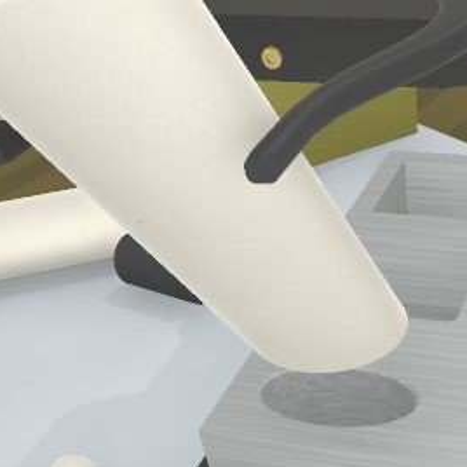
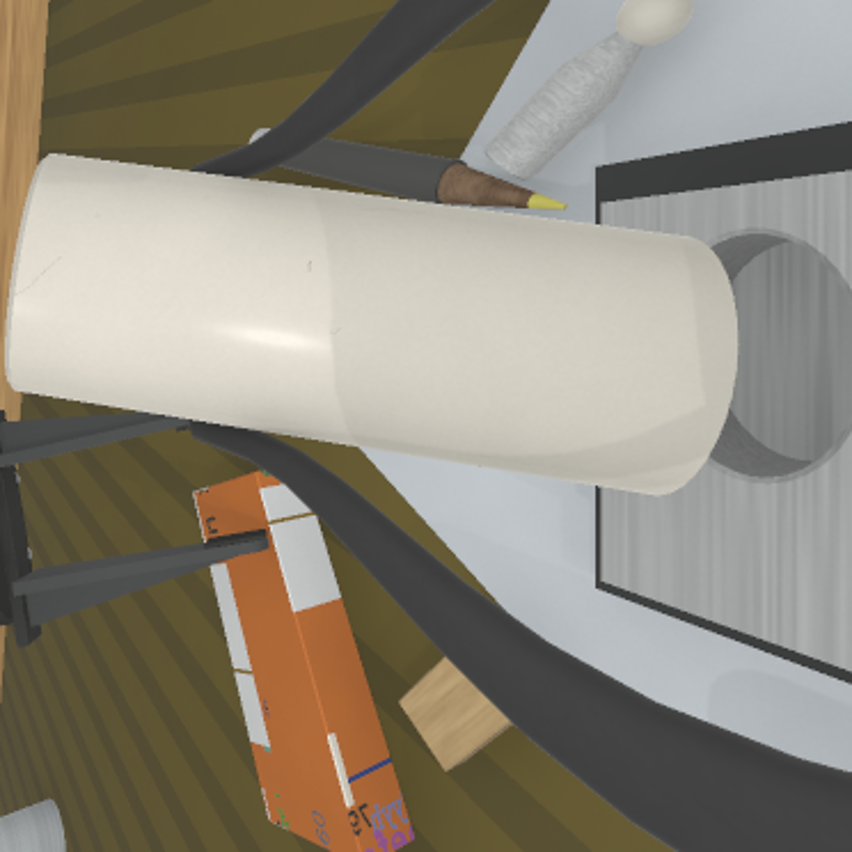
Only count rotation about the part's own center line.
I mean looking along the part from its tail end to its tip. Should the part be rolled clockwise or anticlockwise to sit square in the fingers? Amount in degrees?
Clockwise, 2°

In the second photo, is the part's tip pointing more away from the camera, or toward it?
Away

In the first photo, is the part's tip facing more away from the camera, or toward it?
Away

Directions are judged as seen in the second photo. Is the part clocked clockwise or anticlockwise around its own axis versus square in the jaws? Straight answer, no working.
Anticlockwise

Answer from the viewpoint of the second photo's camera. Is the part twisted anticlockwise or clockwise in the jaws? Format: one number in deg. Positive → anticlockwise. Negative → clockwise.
2
